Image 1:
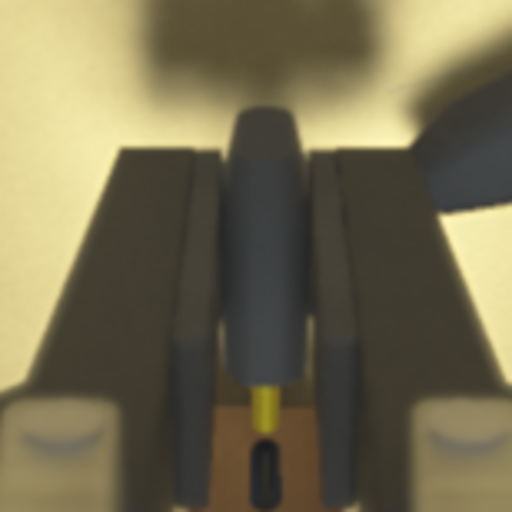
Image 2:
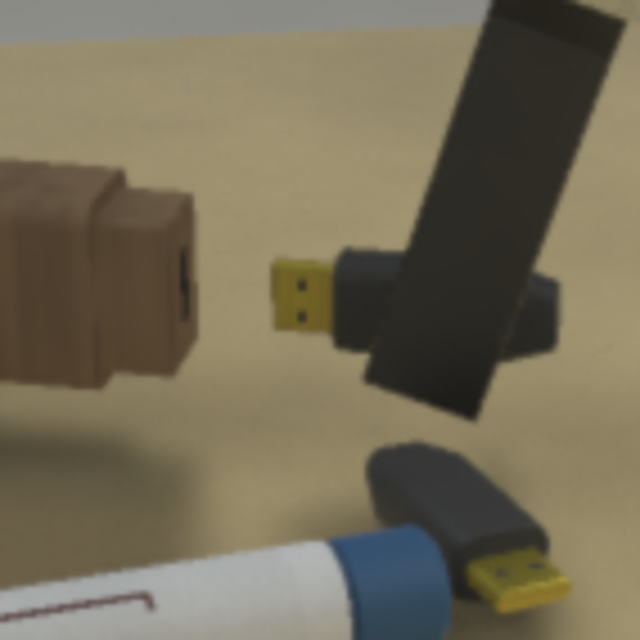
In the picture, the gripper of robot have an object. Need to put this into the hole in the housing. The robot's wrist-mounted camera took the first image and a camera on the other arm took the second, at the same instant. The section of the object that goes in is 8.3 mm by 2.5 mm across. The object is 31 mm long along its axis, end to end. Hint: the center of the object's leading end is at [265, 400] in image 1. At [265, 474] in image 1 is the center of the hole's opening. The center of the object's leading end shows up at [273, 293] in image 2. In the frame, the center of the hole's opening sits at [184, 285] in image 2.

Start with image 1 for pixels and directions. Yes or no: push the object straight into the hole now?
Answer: Yes. It's lined up and straight, so push it straight in.
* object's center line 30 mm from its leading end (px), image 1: [265, 141]
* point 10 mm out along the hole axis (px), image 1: [265, 399]
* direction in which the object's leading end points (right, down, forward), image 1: [0.00, 0.88, 0.47]
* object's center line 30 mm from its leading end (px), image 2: [549, 315]
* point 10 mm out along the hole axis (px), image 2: [276, 292]
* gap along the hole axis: 9.7 mm
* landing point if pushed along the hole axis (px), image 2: [184, 286]
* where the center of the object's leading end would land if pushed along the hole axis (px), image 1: [265, 472]
